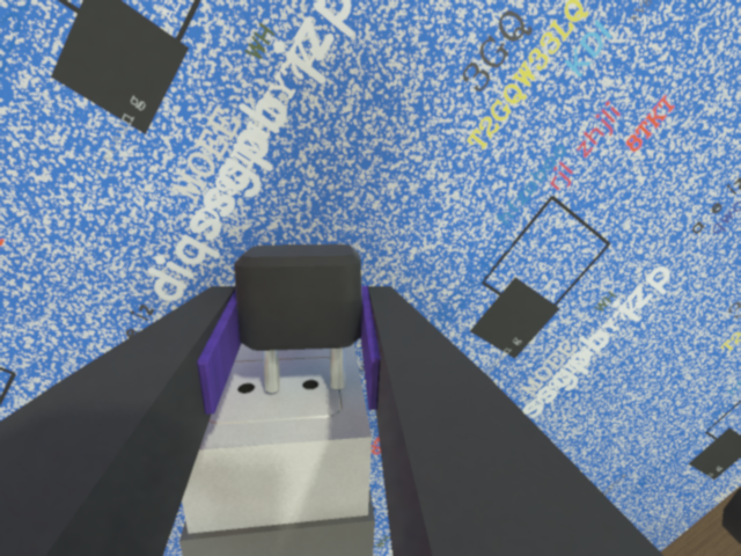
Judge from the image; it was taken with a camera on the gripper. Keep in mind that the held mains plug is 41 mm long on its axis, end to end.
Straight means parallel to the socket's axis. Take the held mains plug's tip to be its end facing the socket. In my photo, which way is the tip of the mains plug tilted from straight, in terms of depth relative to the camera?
Toward the camera

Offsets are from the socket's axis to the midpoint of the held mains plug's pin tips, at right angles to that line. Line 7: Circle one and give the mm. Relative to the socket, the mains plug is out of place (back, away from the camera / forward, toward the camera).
Forward, toward the camera, 5 mm

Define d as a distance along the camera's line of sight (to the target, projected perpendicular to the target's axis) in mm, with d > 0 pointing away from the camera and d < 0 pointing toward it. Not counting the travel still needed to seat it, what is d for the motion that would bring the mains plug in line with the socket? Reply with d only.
5

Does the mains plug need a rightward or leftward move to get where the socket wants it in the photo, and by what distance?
Leftward, 8 mm

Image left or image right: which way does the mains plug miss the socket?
Image right

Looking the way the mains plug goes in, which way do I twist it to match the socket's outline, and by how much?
Counterclockwise, 3°

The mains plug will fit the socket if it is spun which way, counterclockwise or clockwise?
counterclockwise
